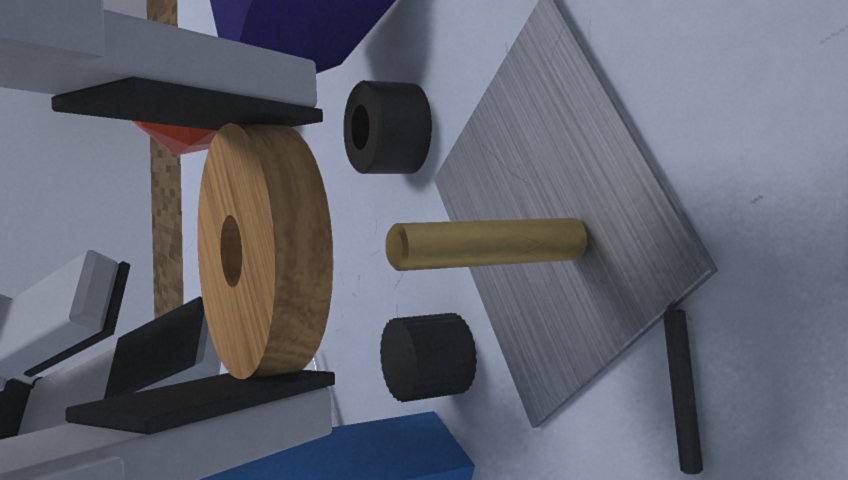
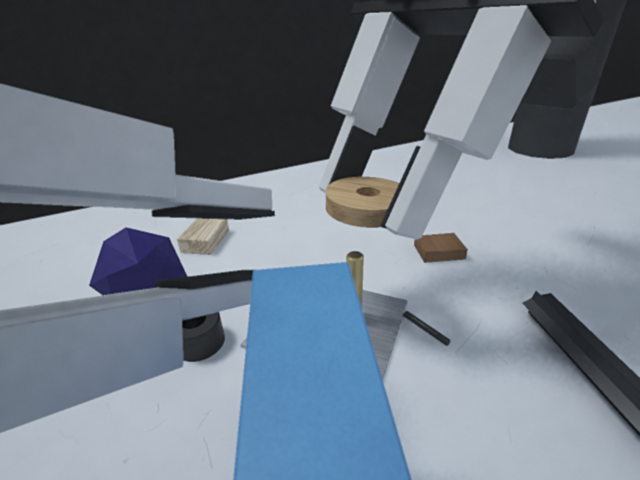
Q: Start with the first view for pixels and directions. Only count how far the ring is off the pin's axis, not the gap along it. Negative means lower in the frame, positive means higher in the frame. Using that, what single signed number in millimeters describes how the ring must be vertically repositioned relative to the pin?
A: -1 mm
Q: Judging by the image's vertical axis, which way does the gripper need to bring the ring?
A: Down
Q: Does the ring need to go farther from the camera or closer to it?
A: Farther from the camera, by 7 mm.
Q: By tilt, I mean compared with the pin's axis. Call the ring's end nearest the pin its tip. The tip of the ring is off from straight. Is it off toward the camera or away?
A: away
